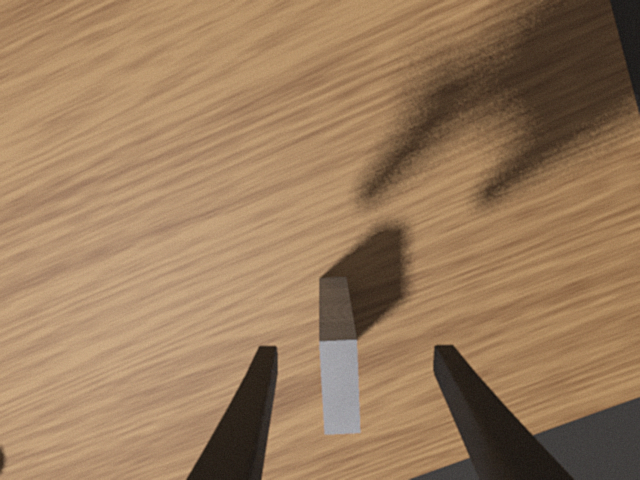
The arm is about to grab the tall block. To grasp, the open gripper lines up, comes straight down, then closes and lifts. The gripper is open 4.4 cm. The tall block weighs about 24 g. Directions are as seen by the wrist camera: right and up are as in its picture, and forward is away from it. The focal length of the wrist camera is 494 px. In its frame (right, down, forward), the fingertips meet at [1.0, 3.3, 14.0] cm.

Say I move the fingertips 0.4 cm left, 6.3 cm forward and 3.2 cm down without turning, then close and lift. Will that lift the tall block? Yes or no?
No

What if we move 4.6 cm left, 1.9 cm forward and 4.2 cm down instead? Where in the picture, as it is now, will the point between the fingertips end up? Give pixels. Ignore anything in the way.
[208, 473]

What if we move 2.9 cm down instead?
[355, 460]
